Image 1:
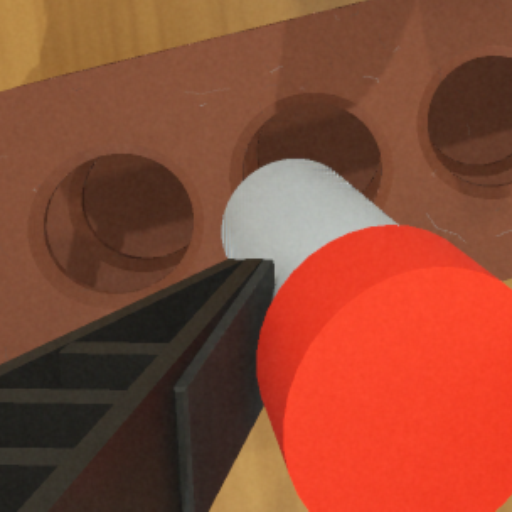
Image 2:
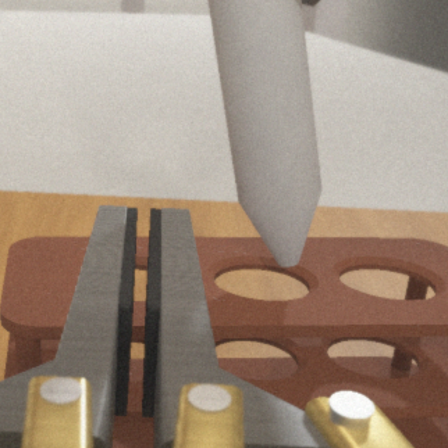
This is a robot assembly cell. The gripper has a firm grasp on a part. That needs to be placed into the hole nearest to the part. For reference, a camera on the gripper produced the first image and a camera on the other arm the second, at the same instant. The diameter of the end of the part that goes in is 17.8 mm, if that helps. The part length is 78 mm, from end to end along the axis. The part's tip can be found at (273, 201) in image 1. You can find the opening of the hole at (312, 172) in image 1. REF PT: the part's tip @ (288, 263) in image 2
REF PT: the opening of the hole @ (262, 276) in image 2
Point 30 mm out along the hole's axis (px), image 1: (298, 216)
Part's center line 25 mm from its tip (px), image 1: (303, 240)
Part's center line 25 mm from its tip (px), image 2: (274, 154)
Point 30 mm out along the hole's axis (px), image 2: (278, 143)
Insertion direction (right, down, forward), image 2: [-0.03, 0.91, 0.41]
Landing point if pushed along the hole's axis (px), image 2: (287, 272)
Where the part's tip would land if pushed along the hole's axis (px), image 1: (275, 197)

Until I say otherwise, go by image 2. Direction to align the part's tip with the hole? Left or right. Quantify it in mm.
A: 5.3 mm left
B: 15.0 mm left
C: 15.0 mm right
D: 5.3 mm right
A

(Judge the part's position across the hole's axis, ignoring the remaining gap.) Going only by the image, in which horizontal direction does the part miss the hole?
Rightward

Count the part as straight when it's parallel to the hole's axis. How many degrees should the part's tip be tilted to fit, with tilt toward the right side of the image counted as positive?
-13.6°

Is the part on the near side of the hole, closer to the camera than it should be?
No

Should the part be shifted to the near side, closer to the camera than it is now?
Yes

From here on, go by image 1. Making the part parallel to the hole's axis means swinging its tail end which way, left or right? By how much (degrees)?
13.6 degrees left

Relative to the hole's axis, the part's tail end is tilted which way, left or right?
Right
